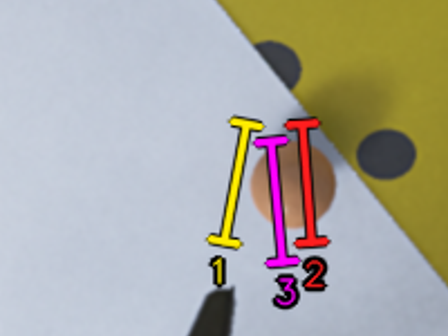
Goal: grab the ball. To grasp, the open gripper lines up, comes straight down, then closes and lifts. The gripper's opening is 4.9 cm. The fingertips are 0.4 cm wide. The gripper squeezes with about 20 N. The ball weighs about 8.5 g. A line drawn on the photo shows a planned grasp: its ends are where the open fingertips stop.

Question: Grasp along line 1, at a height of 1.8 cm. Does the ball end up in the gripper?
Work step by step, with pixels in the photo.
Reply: Open fingertips: (224, 241) and (246, 124)
Way in: clear.
Between the pads: nothing. They close 0.3 cm to the side of it.
Answer: No.
